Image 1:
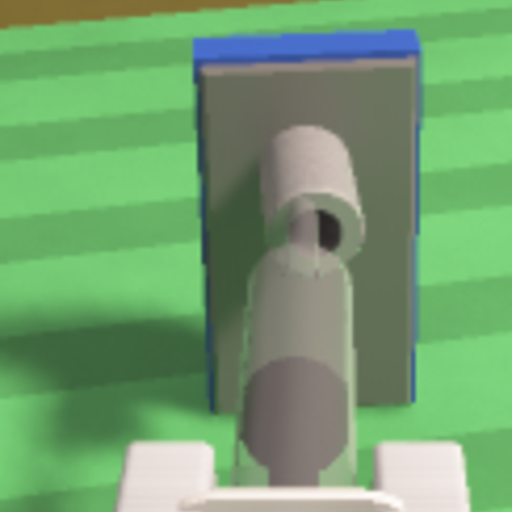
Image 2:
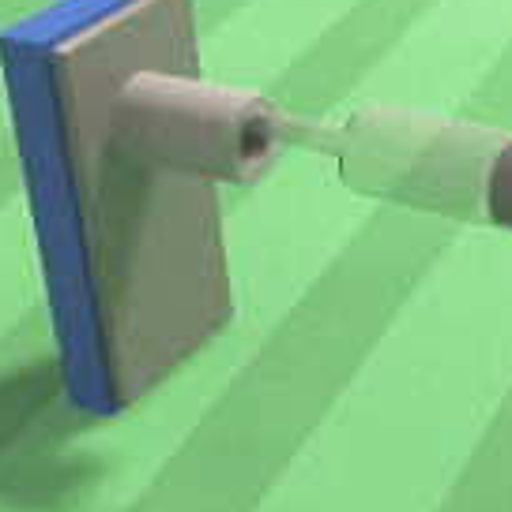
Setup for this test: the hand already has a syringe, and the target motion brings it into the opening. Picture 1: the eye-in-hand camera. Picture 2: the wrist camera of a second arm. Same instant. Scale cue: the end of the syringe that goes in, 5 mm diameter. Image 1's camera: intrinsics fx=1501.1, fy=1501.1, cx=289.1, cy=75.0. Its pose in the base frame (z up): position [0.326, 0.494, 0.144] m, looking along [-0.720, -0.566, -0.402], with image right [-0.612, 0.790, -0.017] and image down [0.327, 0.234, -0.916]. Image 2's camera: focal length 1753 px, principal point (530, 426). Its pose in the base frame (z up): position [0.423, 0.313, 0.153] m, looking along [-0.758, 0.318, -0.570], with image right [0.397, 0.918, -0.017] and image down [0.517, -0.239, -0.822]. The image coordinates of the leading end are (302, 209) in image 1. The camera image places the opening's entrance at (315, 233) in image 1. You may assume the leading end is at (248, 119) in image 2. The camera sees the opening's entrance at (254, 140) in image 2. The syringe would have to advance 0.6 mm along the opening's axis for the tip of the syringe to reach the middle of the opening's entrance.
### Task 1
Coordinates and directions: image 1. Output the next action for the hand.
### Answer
Tilt the syringe's back end 5 degrees right, pivoting on its leading end. Shift the syringe 1 mm right and 5 mm away from the camera. Then push it straight in.
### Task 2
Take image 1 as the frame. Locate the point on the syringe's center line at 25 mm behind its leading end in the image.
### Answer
(299, 297)
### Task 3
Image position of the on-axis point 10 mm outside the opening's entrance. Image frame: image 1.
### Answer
(320, 267)
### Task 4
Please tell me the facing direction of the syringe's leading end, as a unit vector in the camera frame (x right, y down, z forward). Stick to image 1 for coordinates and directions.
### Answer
[0.02, -0.40, 0.92]
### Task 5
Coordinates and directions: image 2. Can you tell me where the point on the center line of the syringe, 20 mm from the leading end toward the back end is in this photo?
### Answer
(351, 144)
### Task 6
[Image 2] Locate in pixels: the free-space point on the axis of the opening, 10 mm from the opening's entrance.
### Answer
(308, 150)
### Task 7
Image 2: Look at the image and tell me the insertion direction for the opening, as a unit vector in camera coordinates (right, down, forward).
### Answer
[-0.91, -0.23, 0.36]
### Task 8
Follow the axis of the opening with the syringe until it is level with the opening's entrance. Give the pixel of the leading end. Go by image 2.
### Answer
(245, 118)
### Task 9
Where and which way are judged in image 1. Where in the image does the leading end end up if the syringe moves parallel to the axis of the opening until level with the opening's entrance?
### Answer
(302, 207)
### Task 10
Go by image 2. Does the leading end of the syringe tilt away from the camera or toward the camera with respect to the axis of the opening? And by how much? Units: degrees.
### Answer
4 degrees away
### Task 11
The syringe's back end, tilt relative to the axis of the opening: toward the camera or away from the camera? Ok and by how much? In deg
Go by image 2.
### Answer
4 degrees toward
